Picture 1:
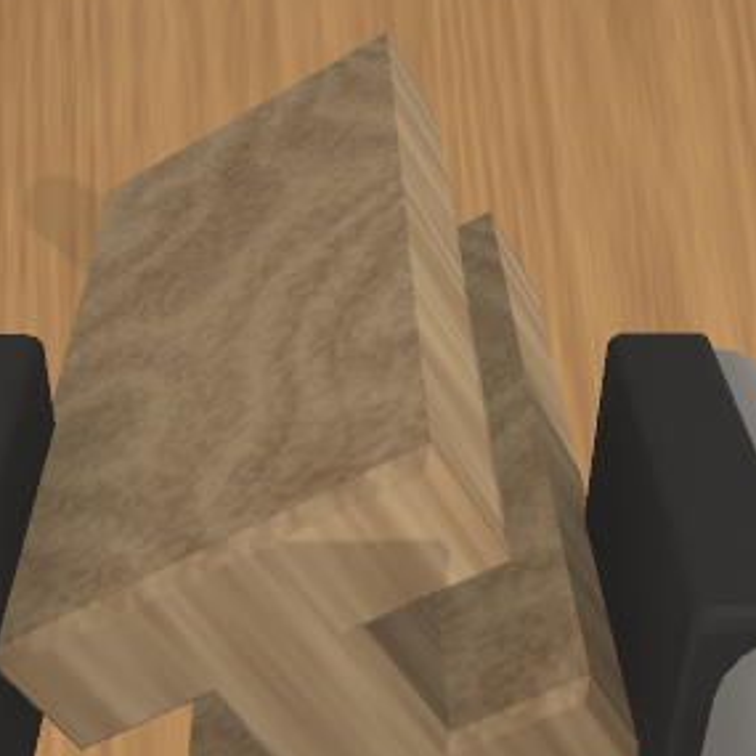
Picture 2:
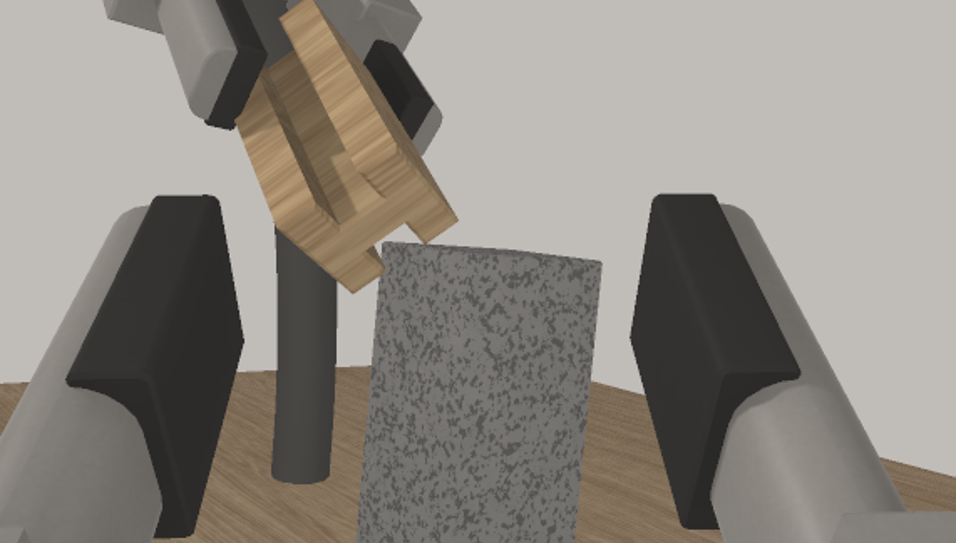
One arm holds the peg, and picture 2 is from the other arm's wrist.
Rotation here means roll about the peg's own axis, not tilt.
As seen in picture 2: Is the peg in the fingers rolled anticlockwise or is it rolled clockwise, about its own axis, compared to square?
clockwise
